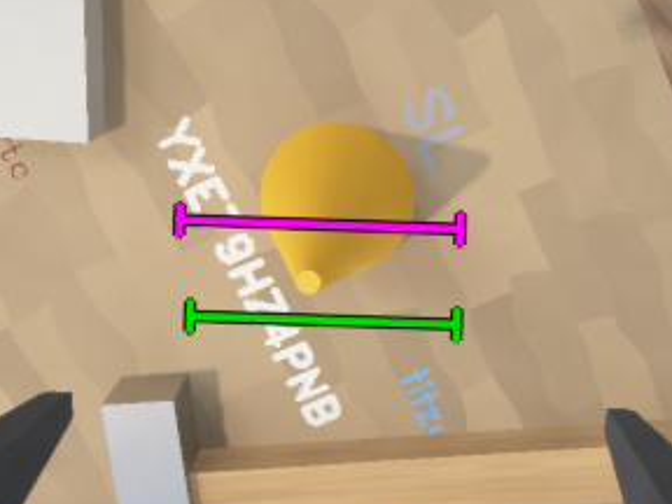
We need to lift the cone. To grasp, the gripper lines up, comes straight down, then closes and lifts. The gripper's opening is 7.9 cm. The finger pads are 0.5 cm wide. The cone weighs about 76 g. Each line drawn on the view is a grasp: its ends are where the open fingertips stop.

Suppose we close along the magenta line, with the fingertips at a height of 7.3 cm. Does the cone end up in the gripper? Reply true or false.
false
